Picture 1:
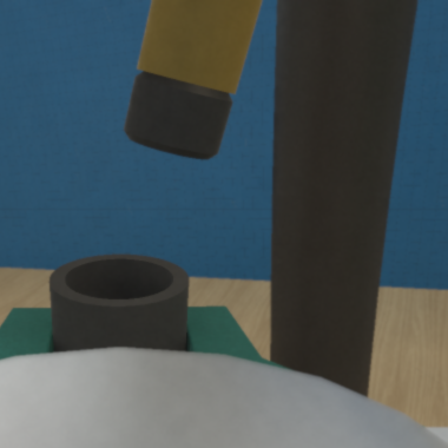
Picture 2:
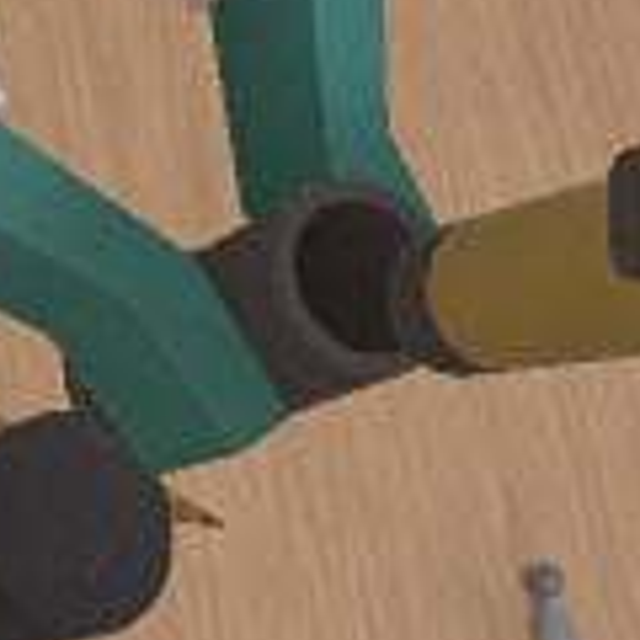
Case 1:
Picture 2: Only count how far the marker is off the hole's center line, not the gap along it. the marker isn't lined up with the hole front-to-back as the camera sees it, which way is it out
forward, toward the camera
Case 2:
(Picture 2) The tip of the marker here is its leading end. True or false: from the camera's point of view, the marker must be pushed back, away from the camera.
True
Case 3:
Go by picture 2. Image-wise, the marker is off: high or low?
Low
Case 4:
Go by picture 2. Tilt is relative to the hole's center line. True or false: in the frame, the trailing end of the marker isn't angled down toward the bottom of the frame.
False
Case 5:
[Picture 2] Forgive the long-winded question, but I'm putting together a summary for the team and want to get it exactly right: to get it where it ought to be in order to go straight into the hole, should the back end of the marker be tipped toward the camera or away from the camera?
Away
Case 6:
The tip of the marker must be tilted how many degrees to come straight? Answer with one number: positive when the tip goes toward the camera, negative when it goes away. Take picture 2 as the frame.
+13°
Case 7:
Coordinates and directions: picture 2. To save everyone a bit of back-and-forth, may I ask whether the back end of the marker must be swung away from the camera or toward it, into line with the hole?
Away
